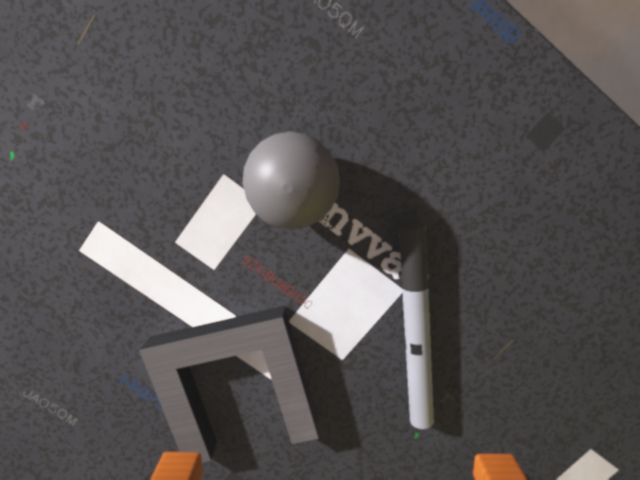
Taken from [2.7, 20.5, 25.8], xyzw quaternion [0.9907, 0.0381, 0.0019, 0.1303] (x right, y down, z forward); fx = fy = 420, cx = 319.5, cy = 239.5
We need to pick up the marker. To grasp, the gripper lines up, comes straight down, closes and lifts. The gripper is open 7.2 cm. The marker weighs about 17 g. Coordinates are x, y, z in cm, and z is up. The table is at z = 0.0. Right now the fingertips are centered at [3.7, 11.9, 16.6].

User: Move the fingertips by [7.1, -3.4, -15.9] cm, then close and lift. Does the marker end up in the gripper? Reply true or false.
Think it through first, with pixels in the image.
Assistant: Open fingertips: [378, 325] and [488, 326]
Their height above the table: 0.7 cm
Way in: clear.
The fingers overlap it by 0.9 cm from their tips.
Width at the pads: 1.6 cm
Once gripped, the pads press on it head-on.
Weight: about 17 g
Center of mass: [417, 329], 0.2 cm horizontally from the middle of where it's gripped
The pads can hold that.
Answer: true
